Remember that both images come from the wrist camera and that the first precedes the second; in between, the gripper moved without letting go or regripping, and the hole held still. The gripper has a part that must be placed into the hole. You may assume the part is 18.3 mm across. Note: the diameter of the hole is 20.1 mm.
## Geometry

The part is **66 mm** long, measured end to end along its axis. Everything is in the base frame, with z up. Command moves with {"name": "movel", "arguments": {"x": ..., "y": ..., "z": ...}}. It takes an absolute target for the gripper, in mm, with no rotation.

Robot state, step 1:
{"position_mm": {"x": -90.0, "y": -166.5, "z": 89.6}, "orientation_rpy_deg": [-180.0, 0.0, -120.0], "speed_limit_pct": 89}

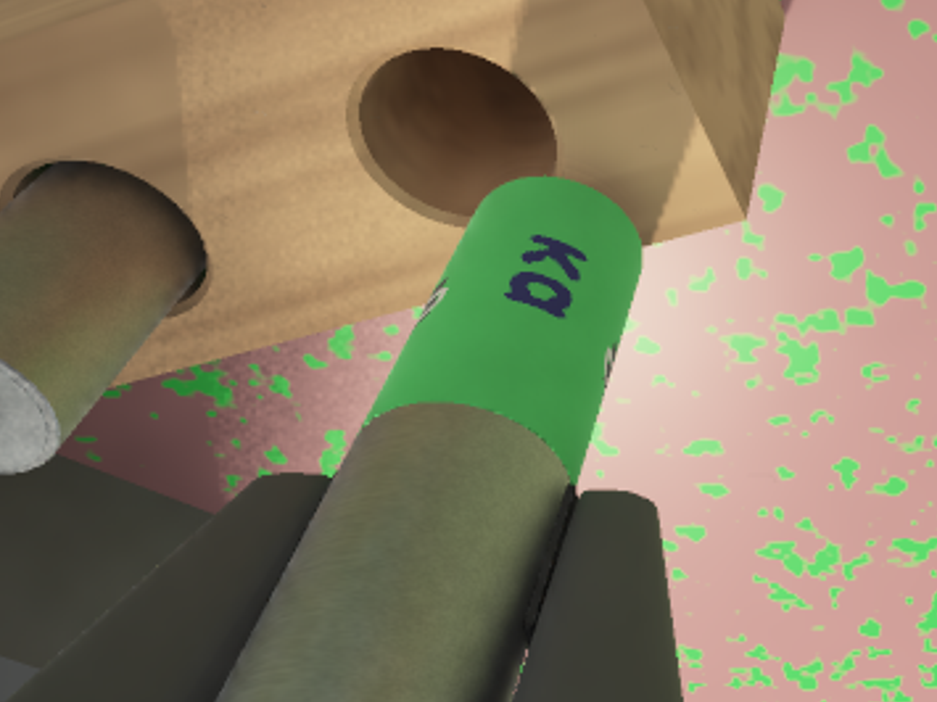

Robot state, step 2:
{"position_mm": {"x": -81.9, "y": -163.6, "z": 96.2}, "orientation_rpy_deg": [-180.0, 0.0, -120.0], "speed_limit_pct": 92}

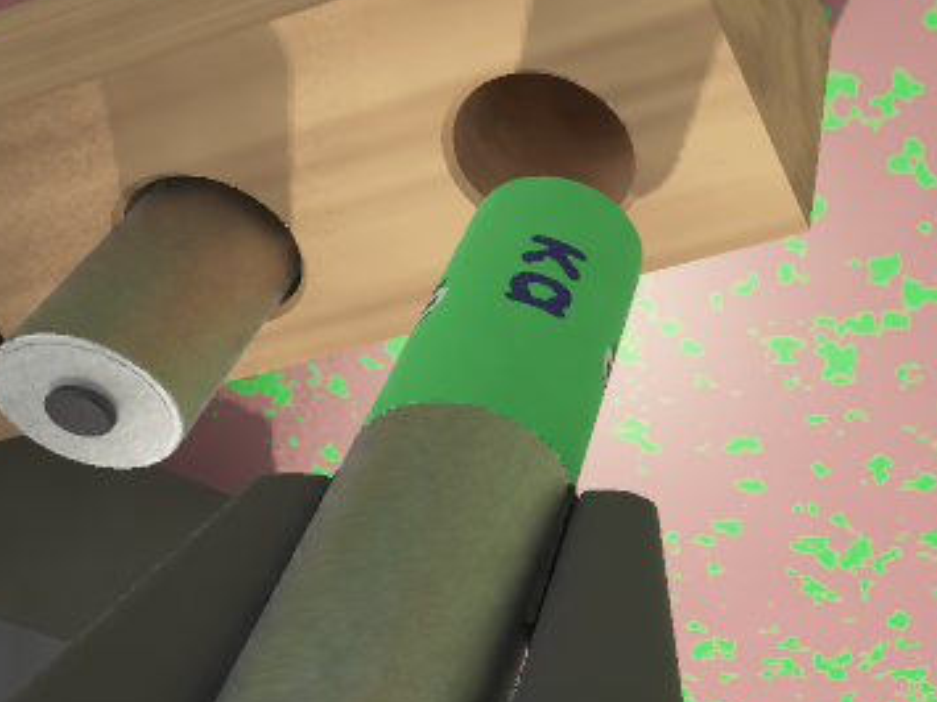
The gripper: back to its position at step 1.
{"name": "movel", "arguments": {"x": -90.0, "y": -166.5, "z": 89.6}}
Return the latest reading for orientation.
[-180.0, 0.0, -120.0]
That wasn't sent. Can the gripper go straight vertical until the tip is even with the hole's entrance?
{"name": "movel", "arguments": {"x": -81.9, "y": -163.6, "z": 87.3}}
